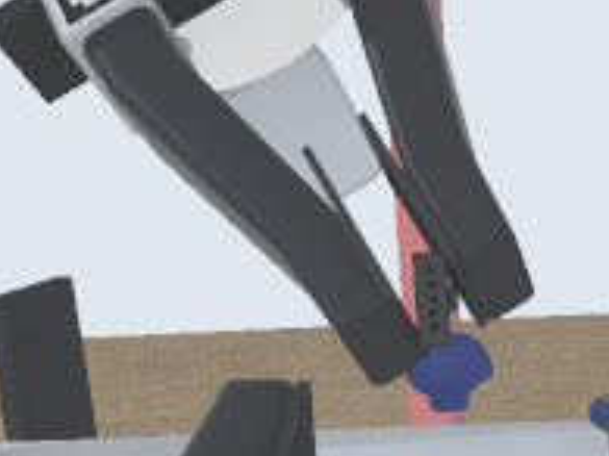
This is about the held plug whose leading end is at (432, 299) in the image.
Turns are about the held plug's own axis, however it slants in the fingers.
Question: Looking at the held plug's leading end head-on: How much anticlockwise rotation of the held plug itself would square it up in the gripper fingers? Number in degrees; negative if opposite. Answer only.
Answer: 26.5

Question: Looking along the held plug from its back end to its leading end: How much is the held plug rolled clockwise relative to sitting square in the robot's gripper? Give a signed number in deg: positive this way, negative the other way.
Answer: -26.5

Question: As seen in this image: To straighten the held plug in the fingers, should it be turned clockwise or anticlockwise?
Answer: Anticlockwise

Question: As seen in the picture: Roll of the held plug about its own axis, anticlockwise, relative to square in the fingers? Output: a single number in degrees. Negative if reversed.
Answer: -26.5
